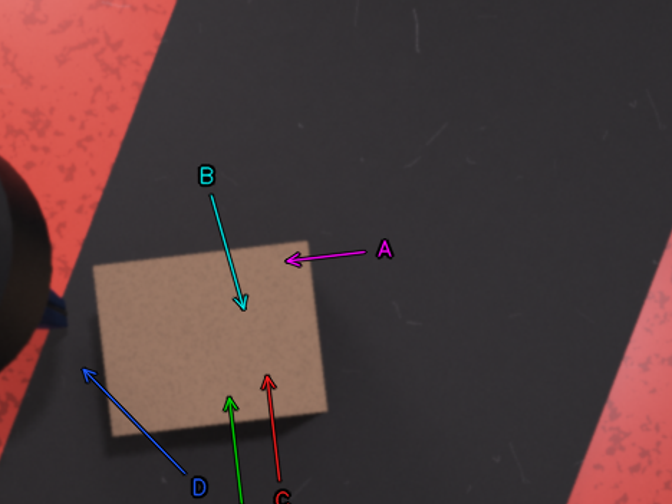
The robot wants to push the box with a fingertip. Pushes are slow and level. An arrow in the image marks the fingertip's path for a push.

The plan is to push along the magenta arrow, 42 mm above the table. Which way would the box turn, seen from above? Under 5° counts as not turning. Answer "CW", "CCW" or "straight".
CCW
